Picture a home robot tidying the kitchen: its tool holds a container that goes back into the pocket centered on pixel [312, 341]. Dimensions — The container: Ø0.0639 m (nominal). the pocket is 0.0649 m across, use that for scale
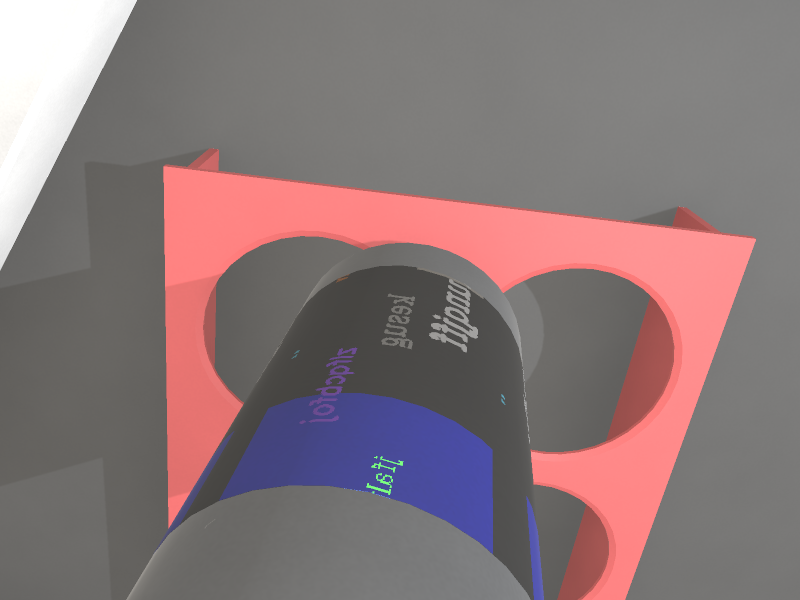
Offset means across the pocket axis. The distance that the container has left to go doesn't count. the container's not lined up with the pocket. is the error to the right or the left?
to the right
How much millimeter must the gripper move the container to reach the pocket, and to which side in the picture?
28.3 mm to the left
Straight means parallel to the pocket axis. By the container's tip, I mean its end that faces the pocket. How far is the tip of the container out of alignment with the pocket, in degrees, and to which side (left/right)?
7 degrees, right
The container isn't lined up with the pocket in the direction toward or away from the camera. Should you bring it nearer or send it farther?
Farther
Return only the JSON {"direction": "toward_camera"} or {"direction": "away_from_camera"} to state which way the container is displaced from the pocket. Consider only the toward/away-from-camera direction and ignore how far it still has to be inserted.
{"direction": "toward_camera"}
